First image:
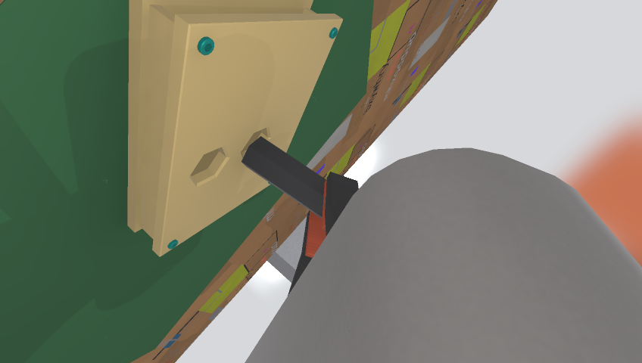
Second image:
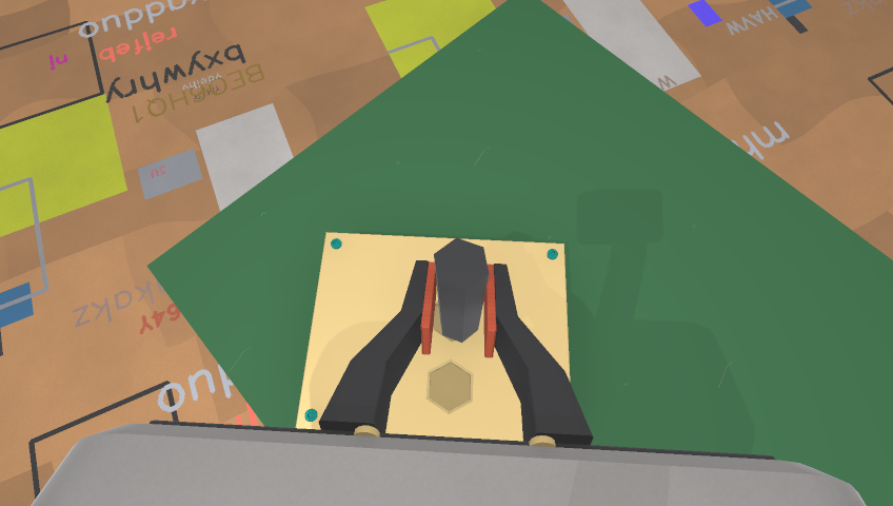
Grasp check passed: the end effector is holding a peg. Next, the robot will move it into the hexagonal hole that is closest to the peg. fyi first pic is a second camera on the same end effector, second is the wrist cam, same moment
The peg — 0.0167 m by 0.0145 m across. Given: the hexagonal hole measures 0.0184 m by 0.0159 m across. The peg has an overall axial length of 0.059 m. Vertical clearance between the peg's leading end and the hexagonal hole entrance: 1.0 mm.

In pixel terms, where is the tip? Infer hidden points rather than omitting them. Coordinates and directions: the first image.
[253, 151]

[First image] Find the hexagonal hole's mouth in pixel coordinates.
[256, 144]

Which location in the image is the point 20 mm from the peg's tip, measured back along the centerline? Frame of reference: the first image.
[288, 175]

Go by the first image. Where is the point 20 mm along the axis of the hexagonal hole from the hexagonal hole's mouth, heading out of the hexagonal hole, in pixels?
[289, 170]

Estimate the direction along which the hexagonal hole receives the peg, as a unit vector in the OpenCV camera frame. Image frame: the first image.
[-0.77, -0.61, 0.20]

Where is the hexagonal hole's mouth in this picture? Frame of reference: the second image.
[453, 316]

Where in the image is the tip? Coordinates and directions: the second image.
[458, 322]

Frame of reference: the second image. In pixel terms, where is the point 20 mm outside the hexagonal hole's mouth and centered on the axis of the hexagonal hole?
[454, 306]

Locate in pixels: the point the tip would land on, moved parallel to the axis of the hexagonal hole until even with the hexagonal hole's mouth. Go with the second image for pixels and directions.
[458, 322]

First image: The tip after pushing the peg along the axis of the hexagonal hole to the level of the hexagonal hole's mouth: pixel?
[251, 150]

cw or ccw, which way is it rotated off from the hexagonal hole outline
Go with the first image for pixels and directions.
ccw

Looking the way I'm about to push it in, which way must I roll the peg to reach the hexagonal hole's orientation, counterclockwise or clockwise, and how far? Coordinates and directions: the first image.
Clockwise, 11°.

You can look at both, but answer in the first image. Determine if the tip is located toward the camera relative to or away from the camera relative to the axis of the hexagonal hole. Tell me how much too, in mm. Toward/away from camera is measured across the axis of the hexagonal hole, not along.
toward, 0.3 mm

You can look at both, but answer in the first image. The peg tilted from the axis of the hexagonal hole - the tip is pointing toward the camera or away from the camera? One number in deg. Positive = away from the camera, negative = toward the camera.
-4

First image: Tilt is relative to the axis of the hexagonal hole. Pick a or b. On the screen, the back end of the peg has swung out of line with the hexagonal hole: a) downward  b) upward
b

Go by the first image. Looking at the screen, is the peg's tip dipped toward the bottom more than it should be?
Yes
